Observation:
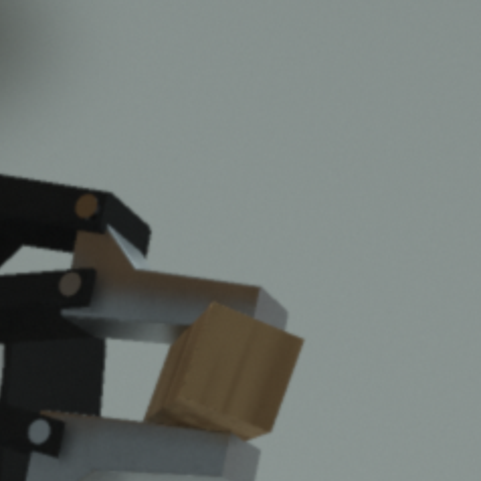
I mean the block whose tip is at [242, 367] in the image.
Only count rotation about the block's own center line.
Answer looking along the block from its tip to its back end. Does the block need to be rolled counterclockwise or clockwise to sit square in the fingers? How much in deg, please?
counterclockwise, 8.0°
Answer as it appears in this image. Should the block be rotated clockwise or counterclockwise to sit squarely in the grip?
counterclockwise
